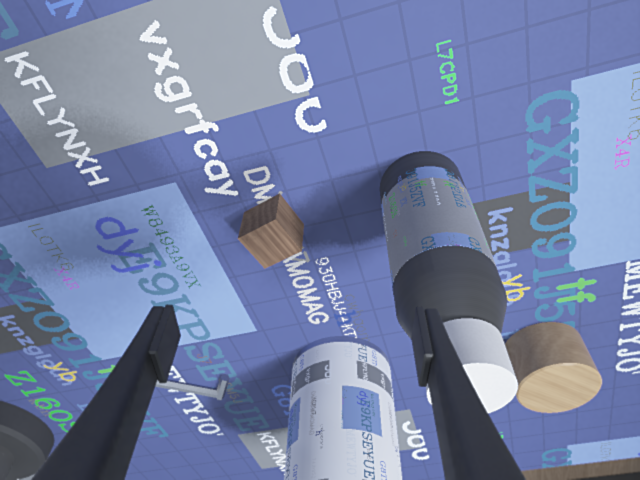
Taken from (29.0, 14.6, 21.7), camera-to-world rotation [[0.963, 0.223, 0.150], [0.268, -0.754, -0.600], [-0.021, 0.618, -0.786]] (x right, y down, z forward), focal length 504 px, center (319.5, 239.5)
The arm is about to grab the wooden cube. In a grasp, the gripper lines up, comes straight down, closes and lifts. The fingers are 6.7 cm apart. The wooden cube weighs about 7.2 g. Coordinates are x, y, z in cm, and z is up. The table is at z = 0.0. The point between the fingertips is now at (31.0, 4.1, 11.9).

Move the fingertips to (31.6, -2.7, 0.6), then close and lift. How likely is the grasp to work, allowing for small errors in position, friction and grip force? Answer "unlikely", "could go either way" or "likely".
unlikely

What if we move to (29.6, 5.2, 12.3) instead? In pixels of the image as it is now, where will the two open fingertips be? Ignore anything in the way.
(122, 292) and (380, 295)

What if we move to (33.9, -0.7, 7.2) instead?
(261, 326) and (419, 328)

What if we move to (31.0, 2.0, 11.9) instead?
(171, 364) and (387, 366)

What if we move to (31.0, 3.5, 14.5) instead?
(150, 411) and (417, 415)

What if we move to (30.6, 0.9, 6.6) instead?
(192, 271) and (357, 272)

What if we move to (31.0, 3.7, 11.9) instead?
(176, 328) and (408, 330)

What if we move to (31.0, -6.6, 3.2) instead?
(197, 330) and (318, 331)

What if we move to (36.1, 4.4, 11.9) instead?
(351, 347) and (578, 350)
